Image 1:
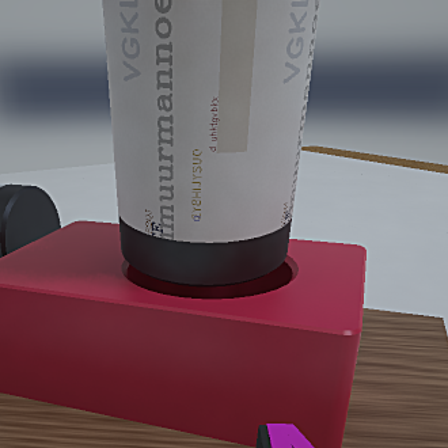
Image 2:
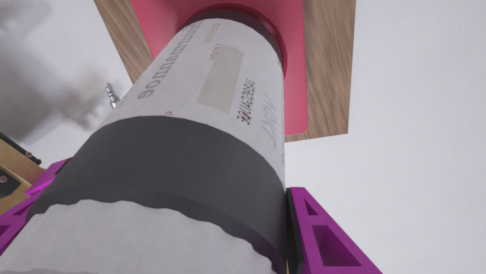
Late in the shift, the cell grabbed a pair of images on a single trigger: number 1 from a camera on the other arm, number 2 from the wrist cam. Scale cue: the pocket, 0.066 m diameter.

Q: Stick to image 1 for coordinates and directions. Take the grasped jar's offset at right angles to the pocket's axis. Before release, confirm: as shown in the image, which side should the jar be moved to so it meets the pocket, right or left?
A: Right

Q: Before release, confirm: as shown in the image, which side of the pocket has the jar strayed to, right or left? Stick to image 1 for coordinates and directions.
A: Left

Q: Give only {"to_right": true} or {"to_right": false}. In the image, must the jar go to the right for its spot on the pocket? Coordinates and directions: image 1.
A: {"to_right": true}

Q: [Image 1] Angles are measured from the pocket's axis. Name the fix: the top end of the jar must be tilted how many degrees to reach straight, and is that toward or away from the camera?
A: 7 degrees away from the camera
